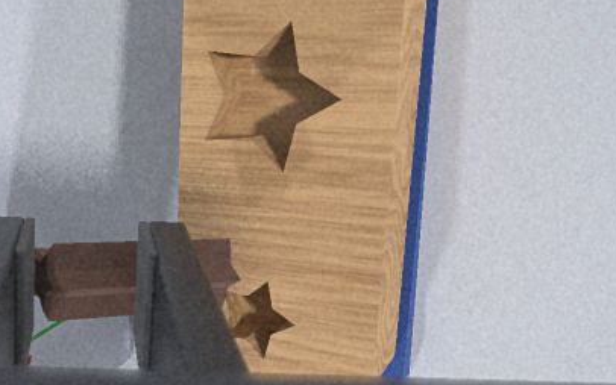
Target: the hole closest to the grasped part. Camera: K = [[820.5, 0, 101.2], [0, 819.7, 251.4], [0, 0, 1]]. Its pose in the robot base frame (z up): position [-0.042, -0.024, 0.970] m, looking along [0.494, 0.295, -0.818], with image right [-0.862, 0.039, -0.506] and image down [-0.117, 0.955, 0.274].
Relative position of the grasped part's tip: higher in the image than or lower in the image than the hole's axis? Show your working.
Tip at (222, 270), hole at (253, 318)
Gap along the axis ≈ 14.4 mm
Pushed straight in, it lands at (250, 255)
Its miss has a component of 62.1 px up in the image
Scale that way ≈ 4.8 px/mm
Offset = 62.1 / 4.8 = 12.9 mm
Final answer: higher
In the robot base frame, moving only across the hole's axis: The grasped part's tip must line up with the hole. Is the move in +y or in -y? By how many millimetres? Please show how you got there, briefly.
Move right ≈ 1.1 mm, along [-1.00, -0.01, 0.00]
Move down in the image ≈ 12.9 mm, along [-0.01, 1.00, 0.09]
y: 1.1 × -0.01 + 12.9 × 1.0 = 12.9 mm
Final answer: +y, 12.9 mm
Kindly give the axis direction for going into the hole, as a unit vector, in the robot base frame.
[0.00, 0.09, -1.00]
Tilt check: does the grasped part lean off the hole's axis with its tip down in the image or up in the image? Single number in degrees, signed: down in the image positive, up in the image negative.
4
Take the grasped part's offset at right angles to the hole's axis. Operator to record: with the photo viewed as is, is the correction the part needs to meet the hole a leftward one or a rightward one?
Rightward
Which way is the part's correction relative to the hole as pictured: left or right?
Right
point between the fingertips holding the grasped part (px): (85, 275)
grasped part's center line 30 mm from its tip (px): (75, 278)
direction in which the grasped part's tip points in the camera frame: [0.89, -0.03, 0.45]
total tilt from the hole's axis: 33°
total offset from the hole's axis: 13.0 mm
